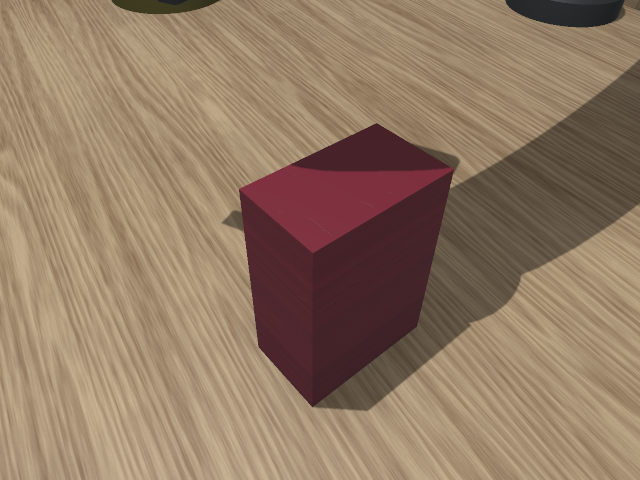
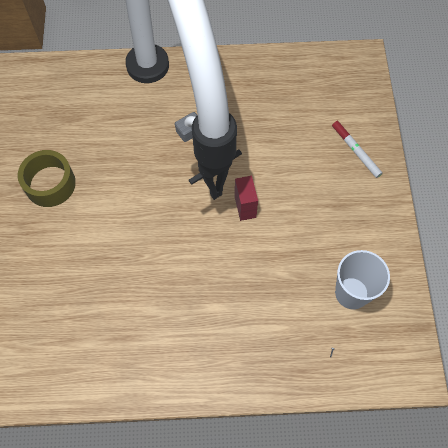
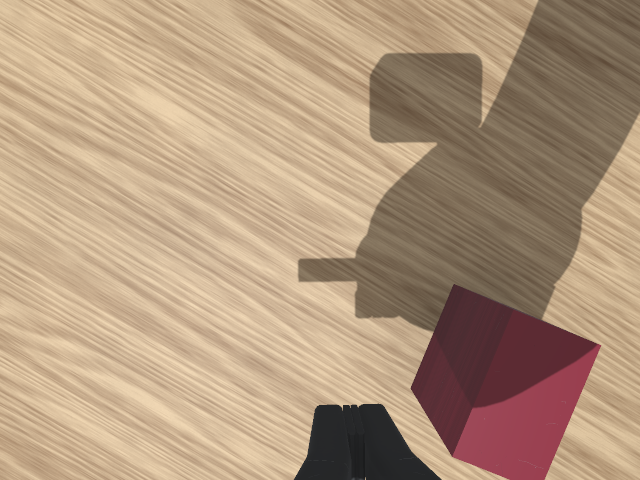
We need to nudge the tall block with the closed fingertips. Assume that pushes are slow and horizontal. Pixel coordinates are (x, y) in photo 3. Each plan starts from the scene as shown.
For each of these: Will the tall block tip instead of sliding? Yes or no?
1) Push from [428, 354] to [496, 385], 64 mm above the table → Yes
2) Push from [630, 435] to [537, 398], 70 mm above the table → Yes
